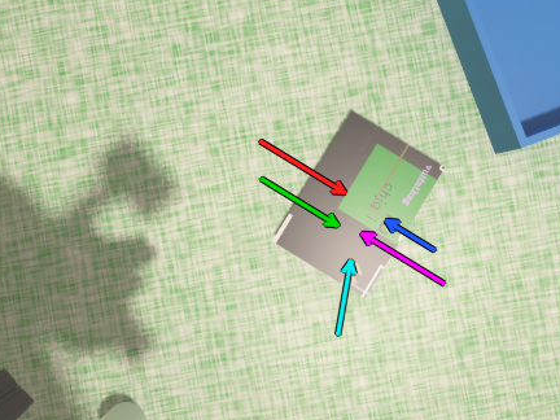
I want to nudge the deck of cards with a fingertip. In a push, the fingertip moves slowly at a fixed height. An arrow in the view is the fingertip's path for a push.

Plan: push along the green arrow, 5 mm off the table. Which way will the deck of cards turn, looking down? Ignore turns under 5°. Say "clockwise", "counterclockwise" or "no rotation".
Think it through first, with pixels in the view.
The push goes from [261, 179] to [337, 225].
In the view, it goes mostly right.
The center of mass is at [358, 203].
The push's line passes below the center of mass.
Pushing right, below the center of mass, turns it counterclockwise.
Answer: counterclockwise
